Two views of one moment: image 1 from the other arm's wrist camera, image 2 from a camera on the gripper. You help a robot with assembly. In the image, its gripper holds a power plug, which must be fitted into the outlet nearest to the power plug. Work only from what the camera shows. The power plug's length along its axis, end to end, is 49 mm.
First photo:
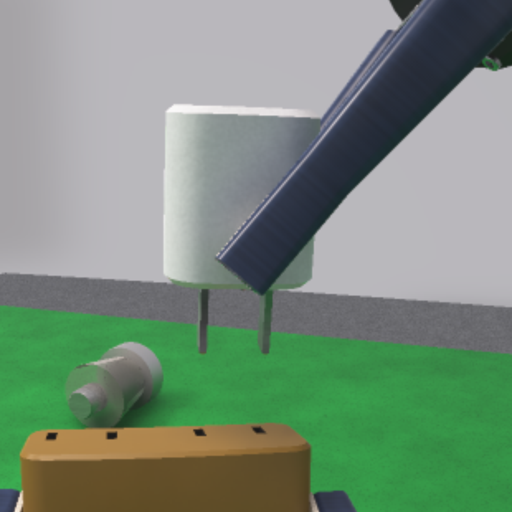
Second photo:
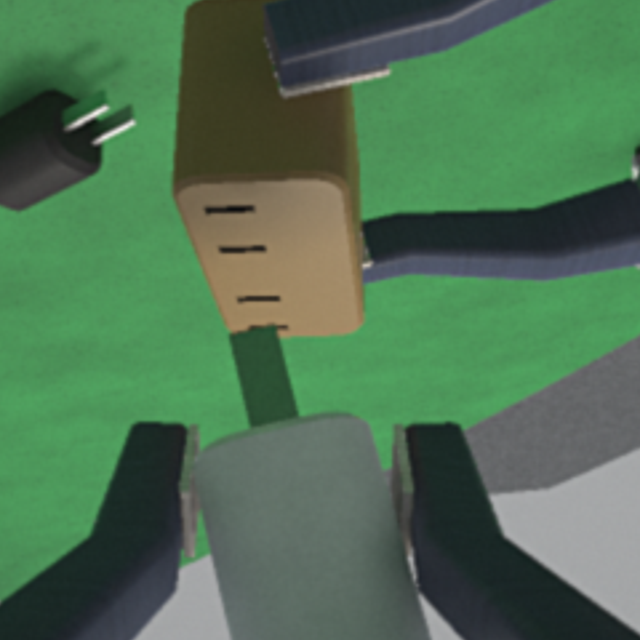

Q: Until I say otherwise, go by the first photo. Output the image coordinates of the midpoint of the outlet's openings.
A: [229, 431]
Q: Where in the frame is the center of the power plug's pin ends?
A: [232, 349]
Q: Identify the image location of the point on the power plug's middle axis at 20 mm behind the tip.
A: [236, 253]
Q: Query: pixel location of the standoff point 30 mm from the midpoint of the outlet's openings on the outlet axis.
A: [228, 290]
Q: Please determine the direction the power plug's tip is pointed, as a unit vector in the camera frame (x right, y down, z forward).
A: [-0.02, 0.96, 0.28]
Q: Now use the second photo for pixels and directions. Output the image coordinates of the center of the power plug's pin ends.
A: [255, 347]
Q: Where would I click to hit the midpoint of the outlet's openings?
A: [236, 230]
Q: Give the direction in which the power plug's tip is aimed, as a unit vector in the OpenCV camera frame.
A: [-0.25, -0.81, 0.52]
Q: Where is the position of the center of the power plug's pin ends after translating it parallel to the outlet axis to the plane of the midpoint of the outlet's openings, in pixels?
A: [257, 228]
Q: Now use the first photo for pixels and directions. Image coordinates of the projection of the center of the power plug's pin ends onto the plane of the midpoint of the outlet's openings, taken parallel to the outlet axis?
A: [232, 434]
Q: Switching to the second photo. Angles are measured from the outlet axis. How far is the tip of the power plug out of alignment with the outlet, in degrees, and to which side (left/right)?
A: 13 degrees, left
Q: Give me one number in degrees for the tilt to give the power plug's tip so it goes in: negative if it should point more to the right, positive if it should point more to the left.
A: -13°
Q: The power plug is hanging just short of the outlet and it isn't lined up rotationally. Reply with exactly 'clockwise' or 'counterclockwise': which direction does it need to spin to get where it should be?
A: counterclockwise
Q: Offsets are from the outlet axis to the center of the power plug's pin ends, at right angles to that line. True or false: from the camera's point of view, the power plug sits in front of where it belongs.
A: True
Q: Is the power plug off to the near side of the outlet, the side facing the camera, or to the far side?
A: near
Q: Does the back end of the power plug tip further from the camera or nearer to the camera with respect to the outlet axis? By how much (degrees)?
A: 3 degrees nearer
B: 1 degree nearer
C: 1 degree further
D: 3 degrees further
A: A
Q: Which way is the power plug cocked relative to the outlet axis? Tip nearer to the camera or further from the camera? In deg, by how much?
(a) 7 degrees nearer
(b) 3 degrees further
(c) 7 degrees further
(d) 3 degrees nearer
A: b
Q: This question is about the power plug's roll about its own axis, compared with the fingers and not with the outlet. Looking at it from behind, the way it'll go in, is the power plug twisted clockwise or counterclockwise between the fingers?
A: counterclockwise
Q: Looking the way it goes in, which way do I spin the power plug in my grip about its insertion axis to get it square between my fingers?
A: Clockwise
